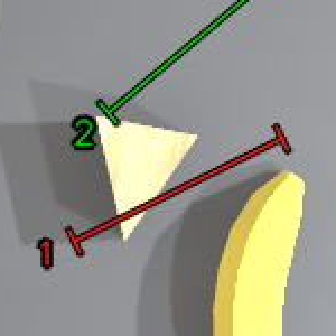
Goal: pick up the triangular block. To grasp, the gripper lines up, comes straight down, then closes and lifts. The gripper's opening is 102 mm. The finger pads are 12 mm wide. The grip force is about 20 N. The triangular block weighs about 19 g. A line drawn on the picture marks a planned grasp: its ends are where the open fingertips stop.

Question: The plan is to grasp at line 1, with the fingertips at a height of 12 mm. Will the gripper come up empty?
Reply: No
